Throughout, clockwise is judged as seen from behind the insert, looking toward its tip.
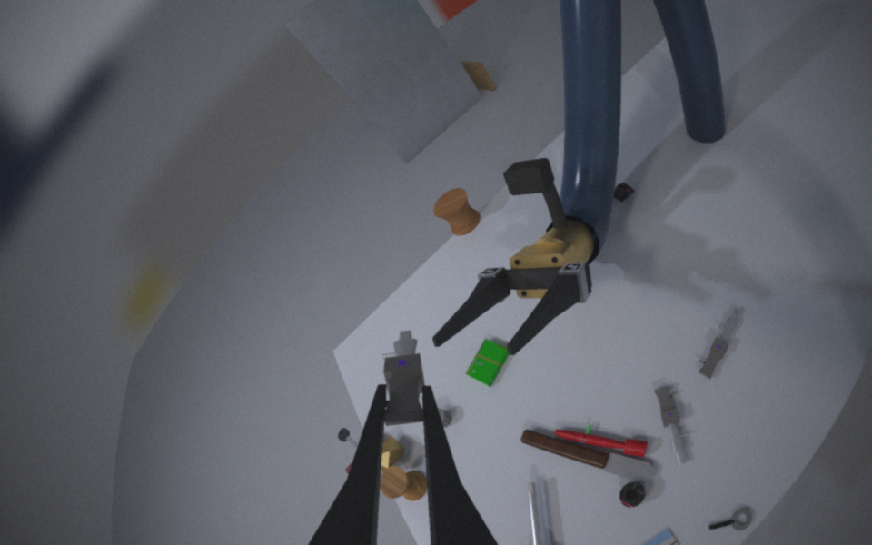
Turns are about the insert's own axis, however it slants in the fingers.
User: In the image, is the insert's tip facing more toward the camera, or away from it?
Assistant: Away
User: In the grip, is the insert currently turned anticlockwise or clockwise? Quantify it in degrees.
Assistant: Anticlockwise, 10°
